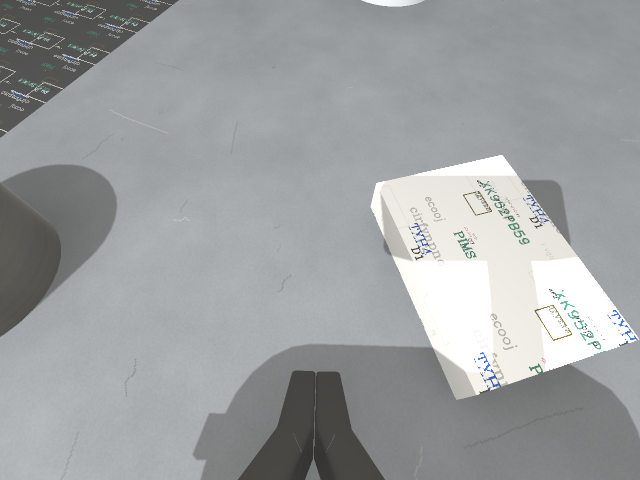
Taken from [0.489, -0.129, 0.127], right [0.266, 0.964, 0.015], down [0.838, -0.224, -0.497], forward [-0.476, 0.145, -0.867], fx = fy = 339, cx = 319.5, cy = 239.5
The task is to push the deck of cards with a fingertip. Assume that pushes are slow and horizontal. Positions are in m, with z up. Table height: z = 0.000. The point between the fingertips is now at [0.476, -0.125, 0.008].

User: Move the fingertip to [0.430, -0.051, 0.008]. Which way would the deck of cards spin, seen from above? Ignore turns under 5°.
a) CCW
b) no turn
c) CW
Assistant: c
